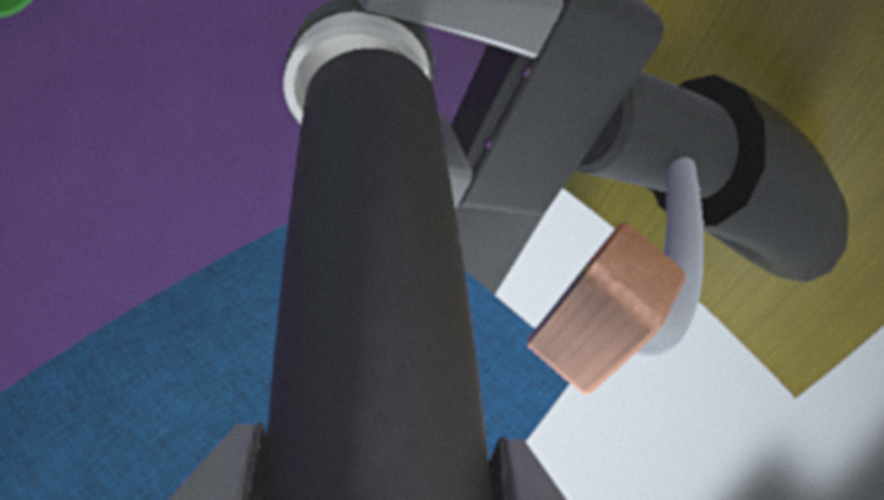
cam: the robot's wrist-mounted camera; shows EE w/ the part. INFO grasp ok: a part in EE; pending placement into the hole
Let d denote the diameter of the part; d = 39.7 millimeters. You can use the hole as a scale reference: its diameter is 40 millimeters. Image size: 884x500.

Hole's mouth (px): (356, 90)
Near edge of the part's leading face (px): (379, 48)
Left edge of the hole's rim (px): (293, 82)
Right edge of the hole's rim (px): (419, 99)
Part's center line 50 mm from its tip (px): (372, 215)
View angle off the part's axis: 32 deg
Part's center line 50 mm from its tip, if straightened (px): (356, 211)
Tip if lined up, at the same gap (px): (354, 102)
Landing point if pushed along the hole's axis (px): (371, 91)
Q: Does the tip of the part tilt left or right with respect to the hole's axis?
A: Left
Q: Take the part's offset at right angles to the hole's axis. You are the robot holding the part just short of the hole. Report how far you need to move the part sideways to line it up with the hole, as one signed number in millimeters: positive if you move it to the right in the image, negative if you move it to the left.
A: -4.7 mm
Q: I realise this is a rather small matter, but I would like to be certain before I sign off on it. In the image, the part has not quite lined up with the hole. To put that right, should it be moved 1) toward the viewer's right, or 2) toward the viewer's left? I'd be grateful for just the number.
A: 2
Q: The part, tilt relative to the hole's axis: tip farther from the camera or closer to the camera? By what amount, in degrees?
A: Closer, 1 deg
